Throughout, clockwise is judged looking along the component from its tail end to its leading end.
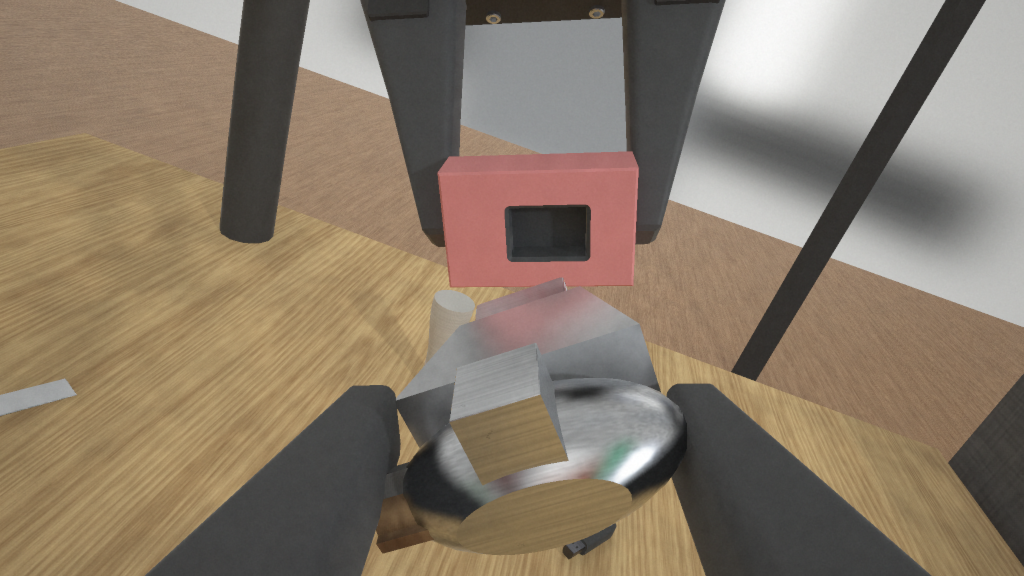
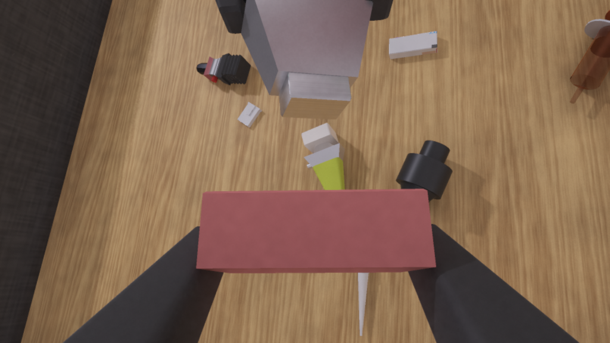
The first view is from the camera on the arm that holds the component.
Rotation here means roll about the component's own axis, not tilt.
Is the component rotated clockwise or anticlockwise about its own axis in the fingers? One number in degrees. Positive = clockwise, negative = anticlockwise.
-19.1
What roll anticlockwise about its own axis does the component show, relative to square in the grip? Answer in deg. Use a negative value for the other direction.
19.1
